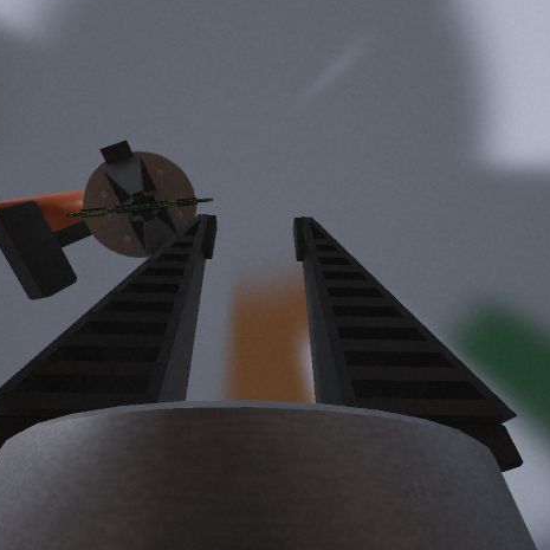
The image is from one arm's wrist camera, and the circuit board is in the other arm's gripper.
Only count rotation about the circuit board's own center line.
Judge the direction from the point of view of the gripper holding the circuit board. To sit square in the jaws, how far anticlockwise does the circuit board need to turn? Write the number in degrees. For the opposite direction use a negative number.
-17
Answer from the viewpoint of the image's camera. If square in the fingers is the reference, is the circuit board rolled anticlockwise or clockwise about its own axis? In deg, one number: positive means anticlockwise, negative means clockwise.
-17
